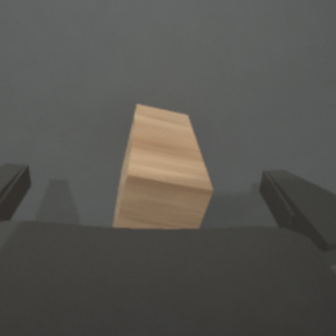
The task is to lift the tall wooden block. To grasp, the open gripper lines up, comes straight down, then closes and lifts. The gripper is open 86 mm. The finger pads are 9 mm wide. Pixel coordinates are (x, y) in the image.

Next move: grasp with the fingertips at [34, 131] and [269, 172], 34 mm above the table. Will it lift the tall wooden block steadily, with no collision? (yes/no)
yes
